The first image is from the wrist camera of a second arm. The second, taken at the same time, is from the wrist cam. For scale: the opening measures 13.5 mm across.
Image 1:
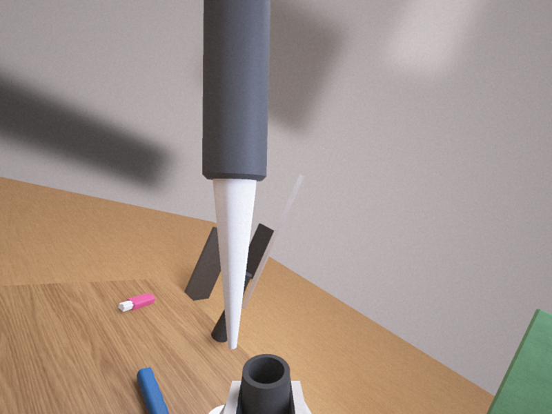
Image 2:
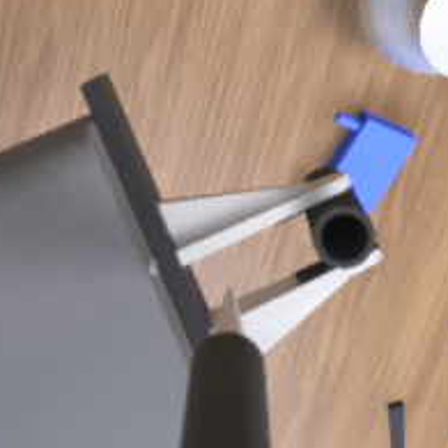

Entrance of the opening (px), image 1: [266, 369]
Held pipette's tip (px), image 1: [232, 346]
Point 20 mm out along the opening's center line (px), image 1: [267, 316]
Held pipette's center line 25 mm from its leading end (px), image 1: [233, 241]
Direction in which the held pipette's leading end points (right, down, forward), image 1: [-0.02, 1.00, 0.06]
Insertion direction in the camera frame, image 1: [-0.02, 1.00, 0.06]
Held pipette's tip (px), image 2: [229, 291]
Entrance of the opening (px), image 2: [344, 237]
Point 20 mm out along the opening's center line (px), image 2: [353, 261]
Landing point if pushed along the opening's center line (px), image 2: [232, 253]
